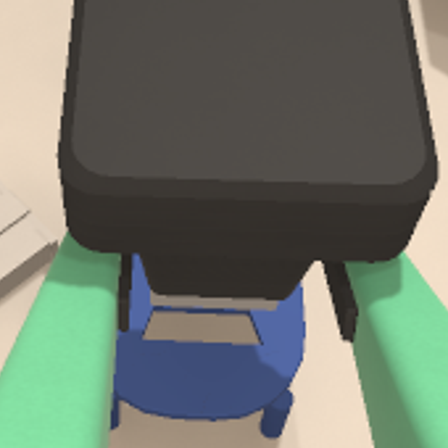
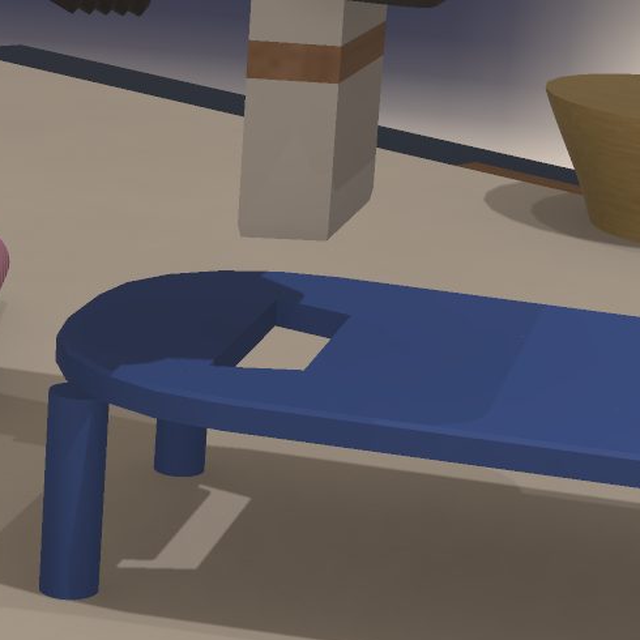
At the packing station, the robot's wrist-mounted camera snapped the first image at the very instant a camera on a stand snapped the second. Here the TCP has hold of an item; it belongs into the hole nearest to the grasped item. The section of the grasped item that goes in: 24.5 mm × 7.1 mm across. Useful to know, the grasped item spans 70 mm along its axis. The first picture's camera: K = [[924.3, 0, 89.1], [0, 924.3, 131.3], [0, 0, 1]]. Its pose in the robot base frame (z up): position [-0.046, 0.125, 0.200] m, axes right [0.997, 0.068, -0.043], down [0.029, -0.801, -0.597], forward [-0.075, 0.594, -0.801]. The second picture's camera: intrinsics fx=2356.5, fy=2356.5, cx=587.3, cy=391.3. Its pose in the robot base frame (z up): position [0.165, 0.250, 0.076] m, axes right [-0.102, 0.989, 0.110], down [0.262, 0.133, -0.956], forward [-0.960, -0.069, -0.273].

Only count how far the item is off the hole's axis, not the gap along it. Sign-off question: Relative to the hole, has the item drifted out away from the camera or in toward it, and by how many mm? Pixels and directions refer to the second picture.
In toward the camera, 1.9 mm

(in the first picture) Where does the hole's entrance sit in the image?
(201, 324)

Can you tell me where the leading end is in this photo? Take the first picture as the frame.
(212, 292)

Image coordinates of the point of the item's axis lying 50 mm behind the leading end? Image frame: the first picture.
(231, 148)

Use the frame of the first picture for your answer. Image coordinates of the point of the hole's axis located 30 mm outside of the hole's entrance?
(210, 254)

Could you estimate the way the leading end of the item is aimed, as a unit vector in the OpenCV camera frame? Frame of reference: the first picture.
[0.05, 0.59, 0.81]

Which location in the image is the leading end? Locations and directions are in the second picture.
(311, 215)

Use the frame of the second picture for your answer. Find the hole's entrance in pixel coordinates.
(286, 335)

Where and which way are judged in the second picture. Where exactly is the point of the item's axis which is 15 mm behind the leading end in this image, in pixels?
(322, 43)

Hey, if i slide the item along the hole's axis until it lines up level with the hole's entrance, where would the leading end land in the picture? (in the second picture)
(300, 342)

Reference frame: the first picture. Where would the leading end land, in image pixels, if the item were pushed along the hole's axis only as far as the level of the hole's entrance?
(209, 317)
